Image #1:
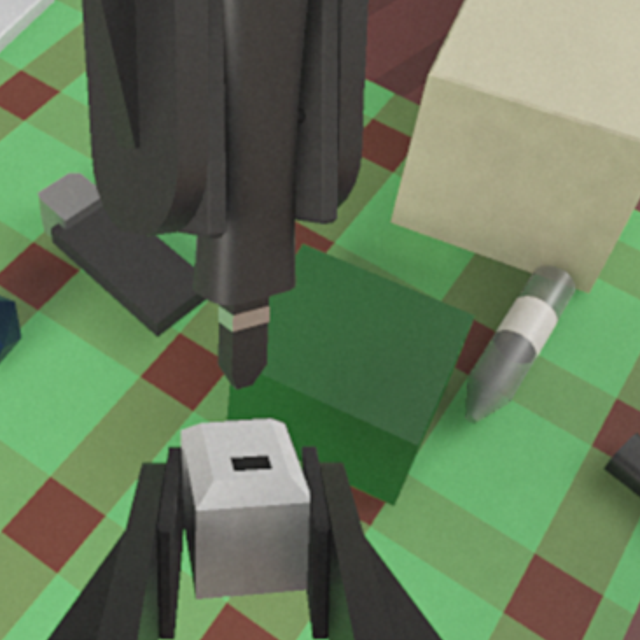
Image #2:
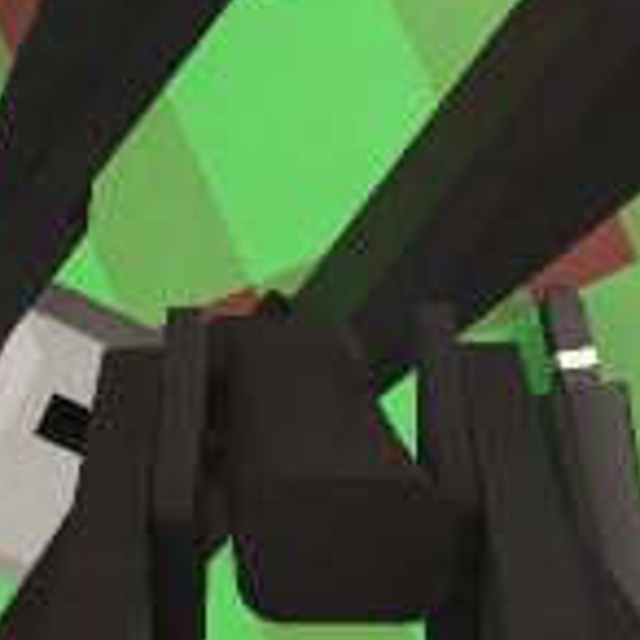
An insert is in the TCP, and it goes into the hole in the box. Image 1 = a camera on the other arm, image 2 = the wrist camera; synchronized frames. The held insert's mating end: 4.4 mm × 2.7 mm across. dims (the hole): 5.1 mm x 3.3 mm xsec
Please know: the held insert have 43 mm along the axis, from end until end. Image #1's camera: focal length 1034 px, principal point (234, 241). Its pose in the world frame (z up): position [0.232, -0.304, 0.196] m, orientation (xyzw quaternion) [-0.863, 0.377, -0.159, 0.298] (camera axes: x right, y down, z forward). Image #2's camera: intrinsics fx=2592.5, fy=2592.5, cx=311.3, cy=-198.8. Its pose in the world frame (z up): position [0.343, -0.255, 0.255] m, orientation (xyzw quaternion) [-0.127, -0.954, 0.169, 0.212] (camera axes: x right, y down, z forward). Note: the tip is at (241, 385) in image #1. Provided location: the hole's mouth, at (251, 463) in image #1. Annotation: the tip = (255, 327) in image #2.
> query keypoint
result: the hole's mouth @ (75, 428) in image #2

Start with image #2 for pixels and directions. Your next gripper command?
Roll the insert 25 degrees clockwise, as seen from its rear end. Move the insert 10.7 mm left and 11.7 mm down in the image. Then guide it straight in.

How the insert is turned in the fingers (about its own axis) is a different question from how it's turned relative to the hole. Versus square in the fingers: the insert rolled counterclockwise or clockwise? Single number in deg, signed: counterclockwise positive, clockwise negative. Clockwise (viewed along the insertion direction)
-4
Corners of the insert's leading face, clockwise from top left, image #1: (230, 385), (246, 380), (252, 385), (237, 390)
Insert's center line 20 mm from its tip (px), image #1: (246, 207)
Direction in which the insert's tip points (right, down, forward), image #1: [-0.02, 0.93, 0.37]
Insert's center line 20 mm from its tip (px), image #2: (290, 413)
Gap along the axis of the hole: 20.2 mm
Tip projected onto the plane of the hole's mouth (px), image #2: (227, 259)
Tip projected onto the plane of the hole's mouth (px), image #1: (237, 542)

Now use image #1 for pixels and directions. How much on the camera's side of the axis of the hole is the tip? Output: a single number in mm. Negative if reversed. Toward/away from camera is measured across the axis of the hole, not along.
15.8

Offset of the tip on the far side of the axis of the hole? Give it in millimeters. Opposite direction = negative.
-15.8
